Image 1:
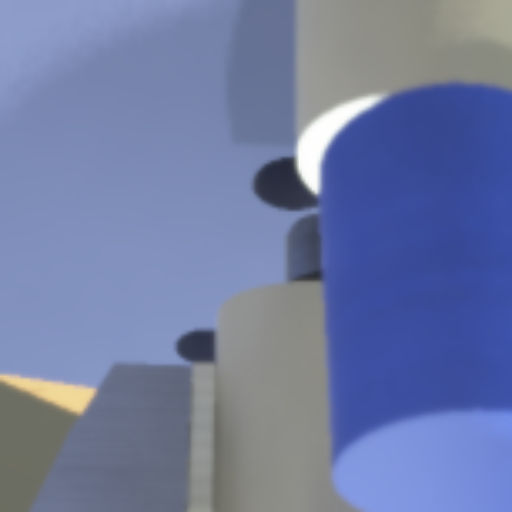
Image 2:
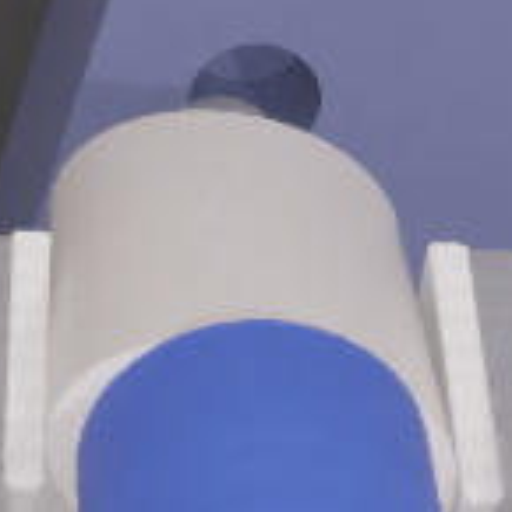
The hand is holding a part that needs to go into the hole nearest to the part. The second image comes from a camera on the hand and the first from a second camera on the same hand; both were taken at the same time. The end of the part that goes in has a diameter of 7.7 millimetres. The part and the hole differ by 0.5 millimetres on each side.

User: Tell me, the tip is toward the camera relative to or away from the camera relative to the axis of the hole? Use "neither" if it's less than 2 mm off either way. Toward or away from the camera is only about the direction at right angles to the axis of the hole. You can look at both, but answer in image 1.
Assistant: neither
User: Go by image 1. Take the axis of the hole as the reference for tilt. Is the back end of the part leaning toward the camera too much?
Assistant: No
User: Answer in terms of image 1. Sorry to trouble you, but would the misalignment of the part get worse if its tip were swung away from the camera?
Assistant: No
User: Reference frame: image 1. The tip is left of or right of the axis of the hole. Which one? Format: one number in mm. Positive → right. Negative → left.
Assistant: 2.8
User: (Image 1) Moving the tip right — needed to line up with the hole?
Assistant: No
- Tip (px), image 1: (324, 232)
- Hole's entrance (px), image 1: (295, 184)
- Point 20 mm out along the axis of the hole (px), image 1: (296, 353)
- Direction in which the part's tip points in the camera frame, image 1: [0.03, -0.89, 0.45]
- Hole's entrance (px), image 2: (254, 101)
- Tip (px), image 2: (215, 143)
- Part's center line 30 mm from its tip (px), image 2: (246, 416)
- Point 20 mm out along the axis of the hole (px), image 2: (276, 272)
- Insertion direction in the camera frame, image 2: [0.03, -0.57, 0.82]
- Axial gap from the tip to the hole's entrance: 5.8 mm
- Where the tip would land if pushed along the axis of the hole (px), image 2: (211, 98)
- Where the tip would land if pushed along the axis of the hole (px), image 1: (323, 185)
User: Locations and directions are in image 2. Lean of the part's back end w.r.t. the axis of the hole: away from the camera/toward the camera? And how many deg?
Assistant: Toward, 3°
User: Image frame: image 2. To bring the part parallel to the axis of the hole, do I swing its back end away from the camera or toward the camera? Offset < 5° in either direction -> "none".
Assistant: none
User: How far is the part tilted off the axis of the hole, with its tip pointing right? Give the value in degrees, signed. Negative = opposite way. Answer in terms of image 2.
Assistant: 0
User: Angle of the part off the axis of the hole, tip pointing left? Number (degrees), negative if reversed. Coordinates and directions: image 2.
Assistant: 0
